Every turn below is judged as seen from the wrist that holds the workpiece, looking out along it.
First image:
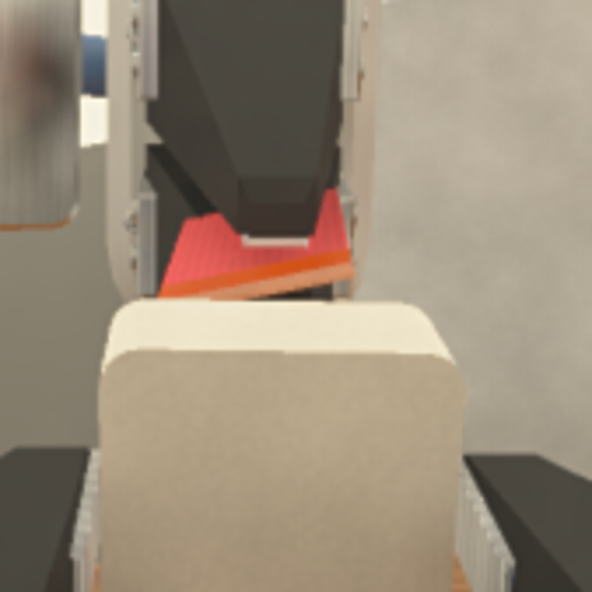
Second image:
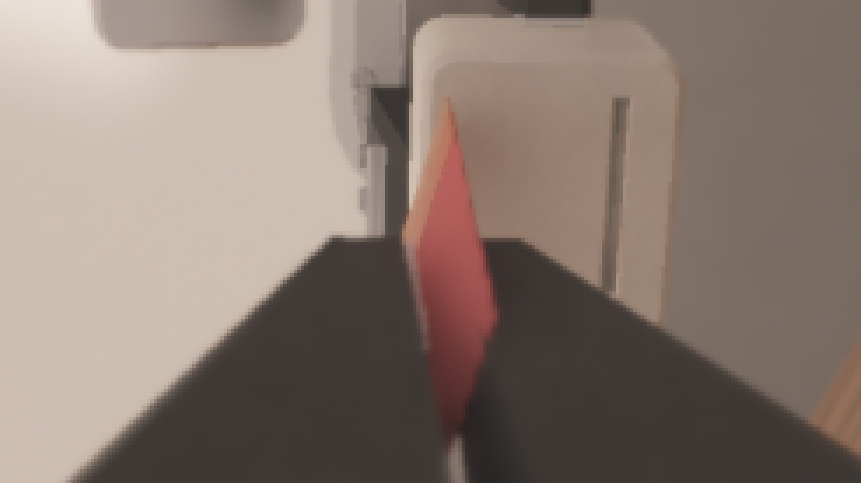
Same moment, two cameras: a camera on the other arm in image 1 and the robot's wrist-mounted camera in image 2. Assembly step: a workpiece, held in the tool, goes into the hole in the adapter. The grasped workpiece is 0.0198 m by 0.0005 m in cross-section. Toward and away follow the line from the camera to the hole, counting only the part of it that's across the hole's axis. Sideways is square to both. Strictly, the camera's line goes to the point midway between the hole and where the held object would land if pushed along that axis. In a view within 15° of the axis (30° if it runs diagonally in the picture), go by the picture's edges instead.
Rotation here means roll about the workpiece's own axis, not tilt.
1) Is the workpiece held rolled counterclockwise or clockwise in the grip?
Clockwise
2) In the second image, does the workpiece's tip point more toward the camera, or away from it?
Away
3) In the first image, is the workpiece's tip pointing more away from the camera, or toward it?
Toward
